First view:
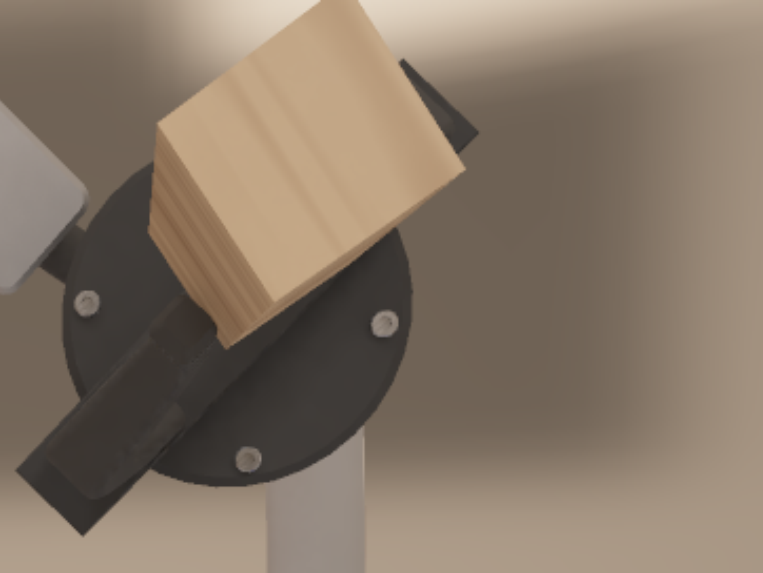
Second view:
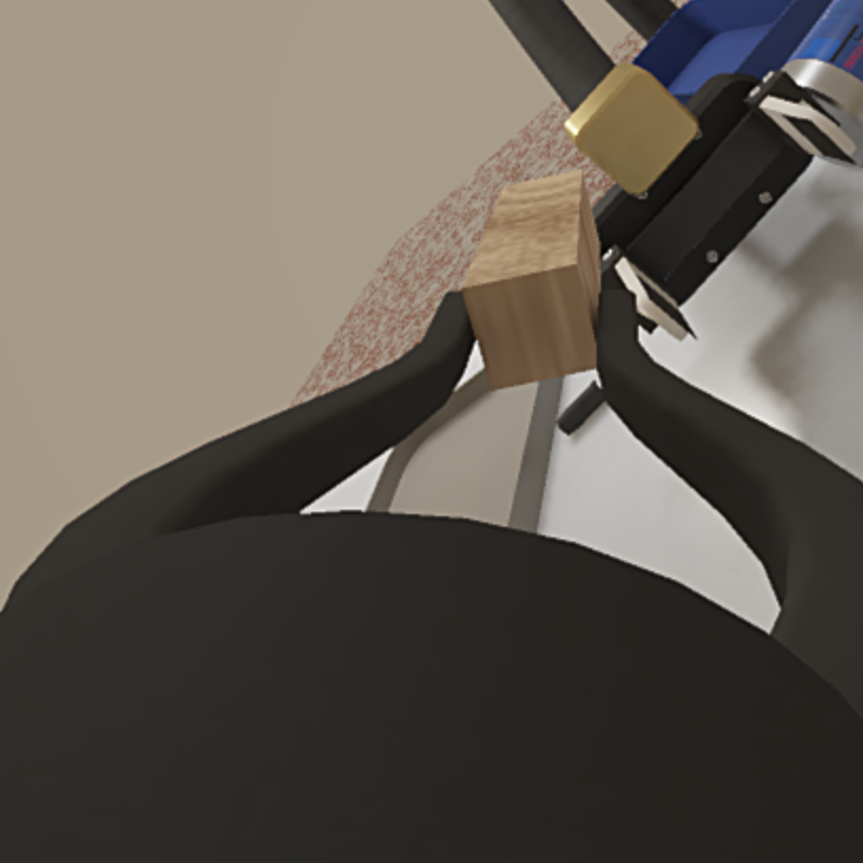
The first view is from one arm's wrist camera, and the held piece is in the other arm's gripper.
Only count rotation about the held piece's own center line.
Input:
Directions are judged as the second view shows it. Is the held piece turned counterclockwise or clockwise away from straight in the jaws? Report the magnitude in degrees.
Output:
11.8° counterclockwise

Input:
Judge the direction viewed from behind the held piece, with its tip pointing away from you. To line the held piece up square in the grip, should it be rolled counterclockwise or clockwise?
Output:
Clockwise

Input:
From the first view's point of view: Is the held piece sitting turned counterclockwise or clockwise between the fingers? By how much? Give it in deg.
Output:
11.8° clockwise

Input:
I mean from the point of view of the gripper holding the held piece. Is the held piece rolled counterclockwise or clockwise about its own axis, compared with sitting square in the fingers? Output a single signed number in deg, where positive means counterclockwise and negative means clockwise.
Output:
11.8
